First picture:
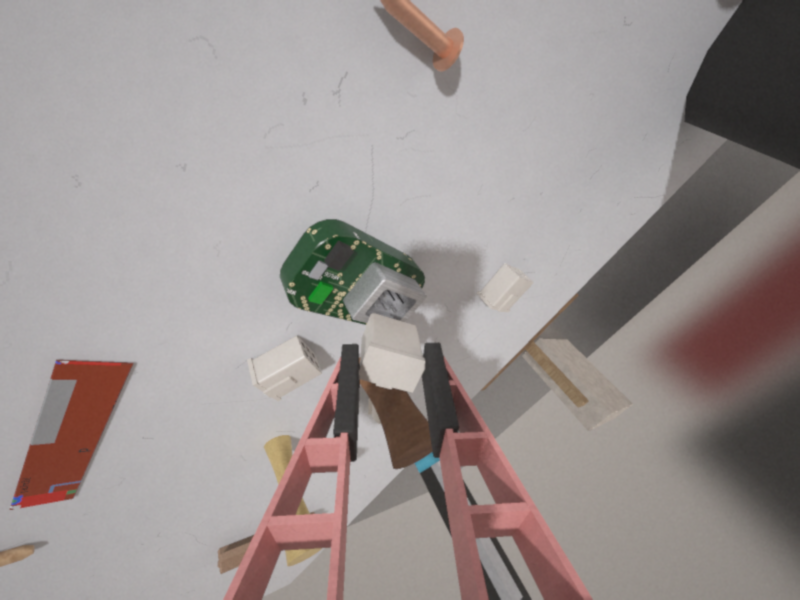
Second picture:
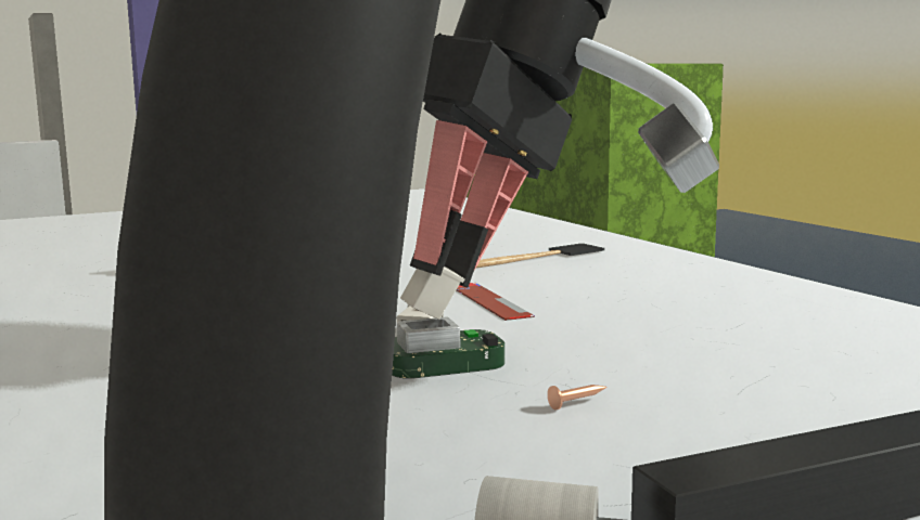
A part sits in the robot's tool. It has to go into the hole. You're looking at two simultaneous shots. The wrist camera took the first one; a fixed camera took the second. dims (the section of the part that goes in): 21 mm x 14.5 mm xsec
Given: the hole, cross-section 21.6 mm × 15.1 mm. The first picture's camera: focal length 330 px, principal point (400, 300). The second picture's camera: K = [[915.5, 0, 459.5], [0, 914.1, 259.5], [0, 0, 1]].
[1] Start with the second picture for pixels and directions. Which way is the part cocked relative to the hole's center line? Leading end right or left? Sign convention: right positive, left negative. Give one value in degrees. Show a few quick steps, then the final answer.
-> Leading end at (419, 308)
20 mm back along its center line: (437, 276)
If it were straight, that would be at (418, 272)
The difference has a component of 18.7 px right
At about 1.87 px/mm, that's 18.7 / 1.87 = 10.0 mm
Its rear end leans asin(10.0 / 20) = 30° that way, so its leading end points left
Answer: -30
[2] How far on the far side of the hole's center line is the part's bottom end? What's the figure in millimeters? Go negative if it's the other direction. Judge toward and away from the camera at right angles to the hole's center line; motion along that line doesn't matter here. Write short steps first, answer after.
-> The second picture: leading end at (419, 308), hole at (428, 324)
The first picture: leading end at (389, 332), hole at (391, 307)
Let g be the gap along the axis, d the offset away from the second picture's camera, and s the offset to the right in the second picture
s ≈ -4.3 mm
In the second picture it looks 8.3 mm out along the axis: 0.96 g + 0.27 d = 8.3
In the first picture it looks -7.0 mm across the axis (right is positive): -0.98 d - 0.2 s = -7.0
Solving: g = 6.4 mm, d = 8.0 mm
Answer: 8.0
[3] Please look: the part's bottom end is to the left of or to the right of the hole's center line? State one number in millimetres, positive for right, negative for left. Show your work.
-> Leading end at (419, 308), hole at (428, 324)
Gap along the axis ≈ 6.4 mm
Pushed straight in, it lands at (419, 320)
Its miss has a component of 8.0 px left
Scale that way ≈ 1.87 px/mm
Offset = 8.0 / 1.87 = 4.3 mm
Answer: -4.3
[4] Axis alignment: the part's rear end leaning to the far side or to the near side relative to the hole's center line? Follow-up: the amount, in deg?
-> Far side, 7°
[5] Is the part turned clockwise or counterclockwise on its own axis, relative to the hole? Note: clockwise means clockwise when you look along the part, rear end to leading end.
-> Counterclockwise
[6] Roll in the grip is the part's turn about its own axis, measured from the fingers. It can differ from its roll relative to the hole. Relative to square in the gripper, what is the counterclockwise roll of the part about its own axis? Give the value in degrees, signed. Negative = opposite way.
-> -19
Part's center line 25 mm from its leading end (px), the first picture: (391, 368)
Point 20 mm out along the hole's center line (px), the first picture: (413, 341)
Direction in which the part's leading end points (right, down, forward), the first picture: [-0.07, -0.44, 0.90]
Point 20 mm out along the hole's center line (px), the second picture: (427, 287)
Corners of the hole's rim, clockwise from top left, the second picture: (404, 322), (443, 318), (451, 326), (411, 329)
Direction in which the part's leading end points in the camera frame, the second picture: [-0.49, 0.87, 0.04]
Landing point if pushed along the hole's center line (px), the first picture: (382, 322)
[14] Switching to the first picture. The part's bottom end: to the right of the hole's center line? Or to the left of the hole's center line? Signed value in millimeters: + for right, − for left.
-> -6.8
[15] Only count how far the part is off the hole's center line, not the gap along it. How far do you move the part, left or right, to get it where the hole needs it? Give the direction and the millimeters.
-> 6.8 mm right
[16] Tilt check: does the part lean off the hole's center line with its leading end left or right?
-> Right
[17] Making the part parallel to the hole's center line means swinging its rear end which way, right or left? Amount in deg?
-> Right, 13°
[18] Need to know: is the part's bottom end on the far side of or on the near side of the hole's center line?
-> Far side
